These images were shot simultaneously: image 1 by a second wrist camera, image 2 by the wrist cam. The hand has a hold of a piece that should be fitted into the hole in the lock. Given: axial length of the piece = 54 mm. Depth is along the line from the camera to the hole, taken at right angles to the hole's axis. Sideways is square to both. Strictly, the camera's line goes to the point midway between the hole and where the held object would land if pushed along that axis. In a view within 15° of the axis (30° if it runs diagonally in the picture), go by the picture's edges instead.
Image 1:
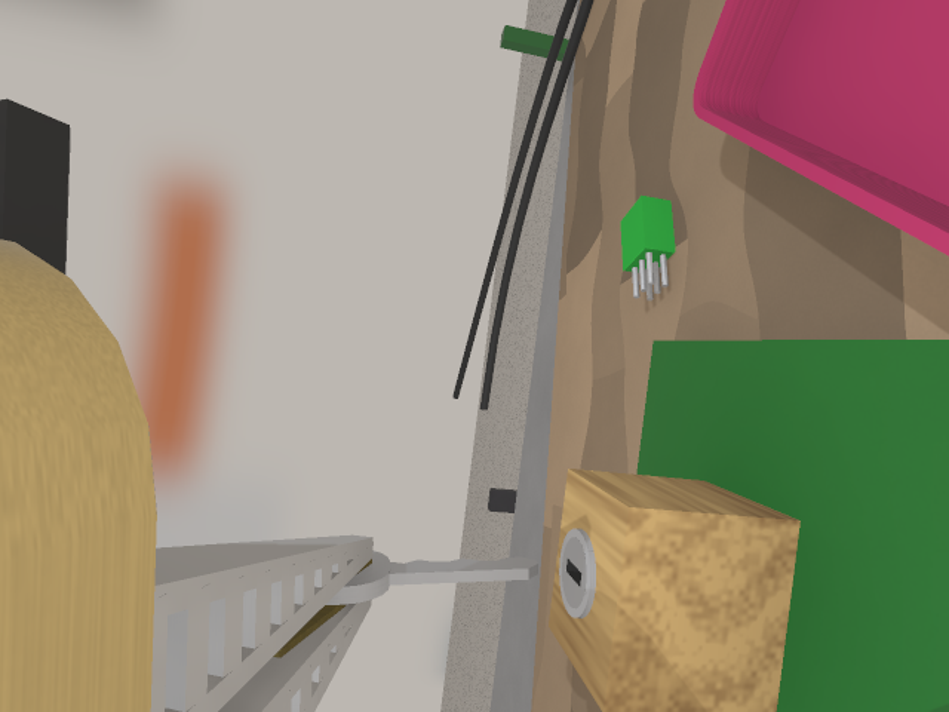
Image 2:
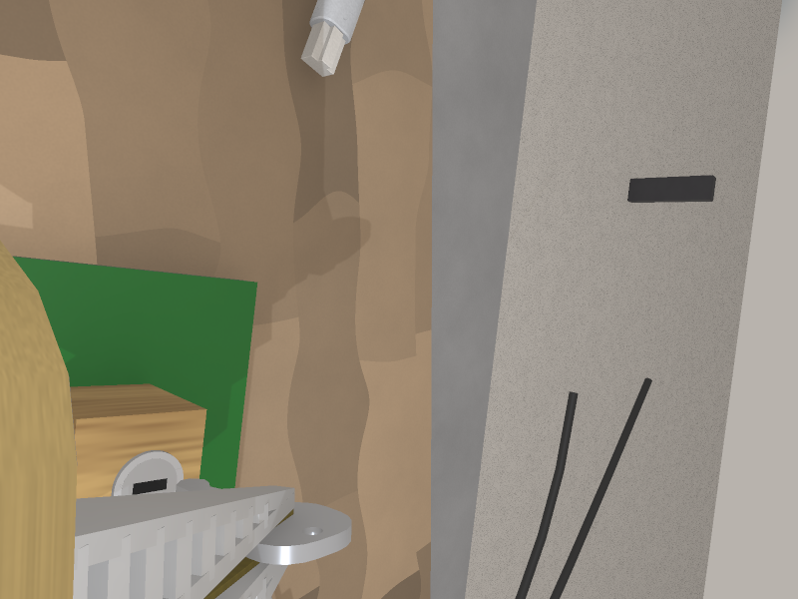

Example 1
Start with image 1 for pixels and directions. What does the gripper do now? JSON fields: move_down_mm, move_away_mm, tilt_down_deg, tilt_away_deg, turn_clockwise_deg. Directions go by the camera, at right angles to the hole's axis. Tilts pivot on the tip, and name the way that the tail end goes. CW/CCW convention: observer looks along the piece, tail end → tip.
{"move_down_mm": 0.6, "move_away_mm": -6.3, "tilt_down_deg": -5, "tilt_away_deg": -2, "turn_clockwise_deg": 2}
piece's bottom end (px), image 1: (536, 566)
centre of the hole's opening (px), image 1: (573, 572)
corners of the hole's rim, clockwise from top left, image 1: (567, 557), (582, 573), (580, 587), (566, 571)
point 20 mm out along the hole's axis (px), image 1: (481, 566)
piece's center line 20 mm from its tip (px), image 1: (445, 570)
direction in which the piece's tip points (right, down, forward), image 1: [0.98, 0.03, 0.17]
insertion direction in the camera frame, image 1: [0.98, 0.12, 0.18]
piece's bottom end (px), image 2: (185, 483)
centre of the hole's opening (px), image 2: (150, 486)
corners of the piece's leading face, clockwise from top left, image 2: (180, 480), (190, 478), (189, 487), (180, 489)
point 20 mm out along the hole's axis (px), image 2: (188, 514)
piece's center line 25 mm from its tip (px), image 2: (240, 508)
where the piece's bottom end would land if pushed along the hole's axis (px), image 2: (174, 476)
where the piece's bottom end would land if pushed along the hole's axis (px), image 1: (563, 568)
